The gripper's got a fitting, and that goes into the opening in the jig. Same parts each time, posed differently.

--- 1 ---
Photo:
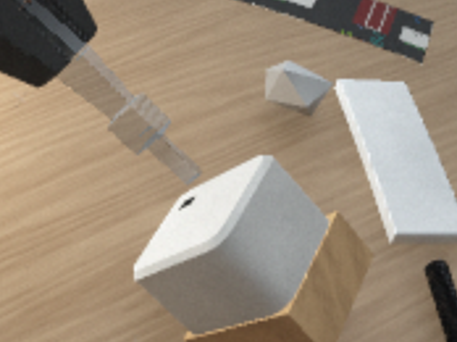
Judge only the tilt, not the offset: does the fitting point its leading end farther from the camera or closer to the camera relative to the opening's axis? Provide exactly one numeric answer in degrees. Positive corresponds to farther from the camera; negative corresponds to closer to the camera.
-1
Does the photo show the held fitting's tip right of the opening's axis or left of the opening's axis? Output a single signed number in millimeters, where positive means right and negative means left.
+6

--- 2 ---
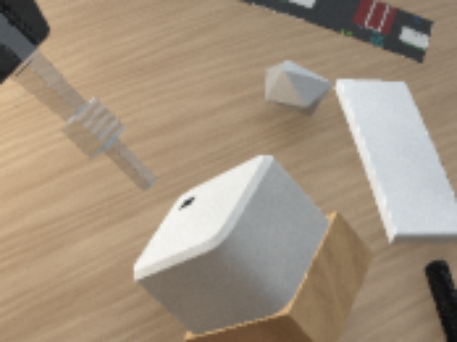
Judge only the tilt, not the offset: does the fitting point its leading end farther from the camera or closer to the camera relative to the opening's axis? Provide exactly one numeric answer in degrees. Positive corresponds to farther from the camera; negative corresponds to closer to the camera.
-1
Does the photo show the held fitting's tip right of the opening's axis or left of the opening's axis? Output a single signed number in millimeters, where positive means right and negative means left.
-4

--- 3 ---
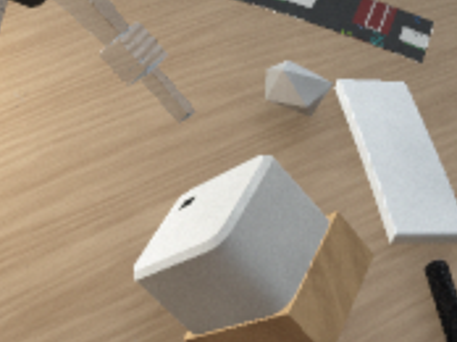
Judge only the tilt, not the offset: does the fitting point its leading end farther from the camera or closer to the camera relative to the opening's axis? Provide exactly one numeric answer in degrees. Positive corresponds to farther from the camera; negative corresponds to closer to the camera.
+1
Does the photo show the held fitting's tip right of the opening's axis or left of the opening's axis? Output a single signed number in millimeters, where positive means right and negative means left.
+16

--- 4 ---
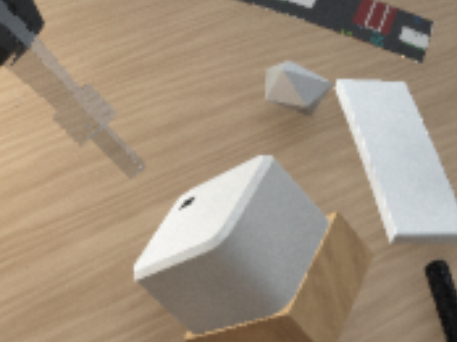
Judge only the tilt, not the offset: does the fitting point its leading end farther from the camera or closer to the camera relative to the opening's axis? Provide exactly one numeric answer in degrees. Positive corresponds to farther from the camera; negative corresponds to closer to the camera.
-5
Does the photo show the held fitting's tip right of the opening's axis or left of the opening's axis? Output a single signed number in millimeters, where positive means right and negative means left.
-3

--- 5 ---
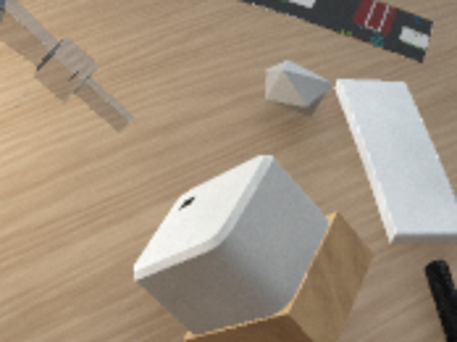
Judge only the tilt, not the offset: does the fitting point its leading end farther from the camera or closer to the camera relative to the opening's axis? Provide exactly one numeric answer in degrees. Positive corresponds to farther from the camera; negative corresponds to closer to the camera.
-8
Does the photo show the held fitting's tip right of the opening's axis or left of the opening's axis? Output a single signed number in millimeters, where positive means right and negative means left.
+4

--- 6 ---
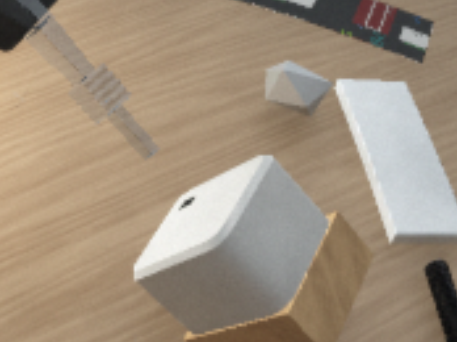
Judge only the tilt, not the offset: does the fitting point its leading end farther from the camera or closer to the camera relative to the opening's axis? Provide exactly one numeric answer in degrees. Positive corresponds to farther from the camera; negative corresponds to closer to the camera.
-4
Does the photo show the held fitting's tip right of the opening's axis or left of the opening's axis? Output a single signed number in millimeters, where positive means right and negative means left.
+3

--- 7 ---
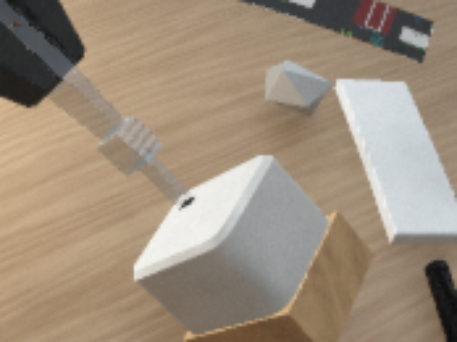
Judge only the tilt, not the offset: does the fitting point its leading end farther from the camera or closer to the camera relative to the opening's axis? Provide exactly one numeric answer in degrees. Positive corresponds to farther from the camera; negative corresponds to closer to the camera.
0
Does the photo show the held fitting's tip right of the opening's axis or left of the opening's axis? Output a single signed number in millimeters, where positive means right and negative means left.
0

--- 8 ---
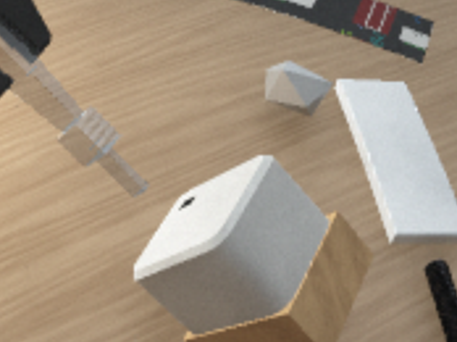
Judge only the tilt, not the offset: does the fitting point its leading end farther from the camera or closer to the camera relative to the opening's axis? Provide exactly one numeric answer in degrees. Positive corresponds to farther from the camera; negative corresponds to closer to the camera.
+1
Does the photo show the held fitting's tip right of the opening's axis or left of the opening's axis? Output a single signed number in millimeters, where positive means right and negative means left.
-7
